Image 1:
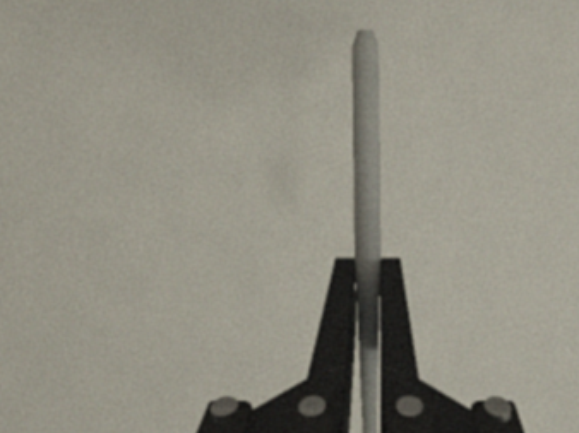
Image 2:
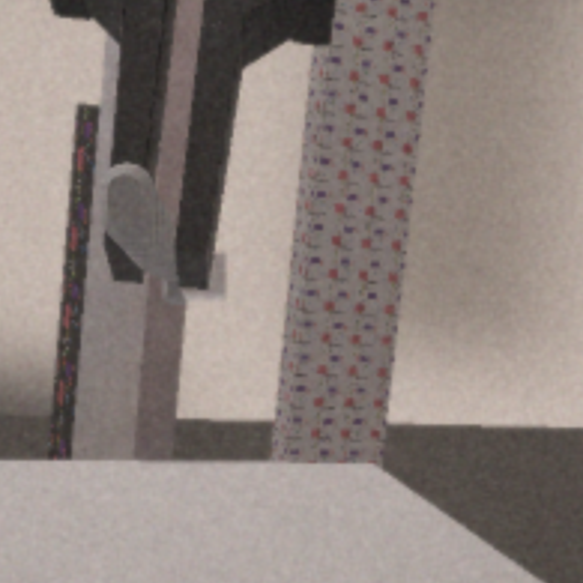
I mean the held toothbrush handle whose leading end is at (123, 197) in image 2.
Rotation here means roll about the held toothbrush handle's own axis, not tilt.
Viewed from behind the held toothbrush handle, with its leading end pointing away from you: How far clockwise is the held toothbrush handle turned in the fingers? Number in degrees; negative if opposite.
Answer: +4
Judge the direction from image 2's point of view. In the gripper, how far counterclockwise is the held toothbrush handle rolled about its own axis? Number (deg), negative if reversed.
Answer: +4
